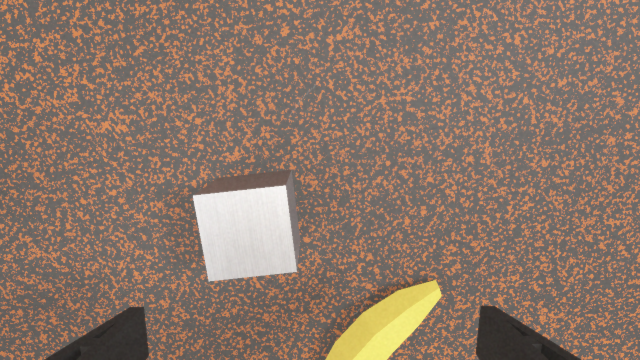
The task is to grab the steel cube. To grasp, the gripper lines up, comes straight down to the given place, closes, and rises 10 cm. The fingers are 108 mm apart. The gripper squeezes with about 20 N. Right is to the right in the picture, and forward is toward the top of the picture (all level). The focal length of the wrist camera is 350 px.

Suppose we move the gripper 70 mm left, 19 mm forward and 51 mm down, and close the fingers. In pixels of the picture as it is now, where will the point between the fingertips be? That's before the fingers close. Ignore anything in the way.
(158, 226)

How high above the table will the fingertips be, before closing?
17 mm

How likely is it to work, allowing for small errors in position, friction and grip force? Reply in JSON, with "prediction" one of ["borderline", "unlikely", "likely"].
{"prediction": "unlikely"}

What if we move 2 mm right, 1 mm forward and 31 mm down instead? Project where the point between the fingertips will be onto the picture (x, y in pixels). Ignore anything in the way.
(318, 281)

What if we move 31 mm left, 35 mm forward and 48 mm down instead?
(244, 192)

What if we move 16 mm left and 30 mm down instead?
(275, 285)
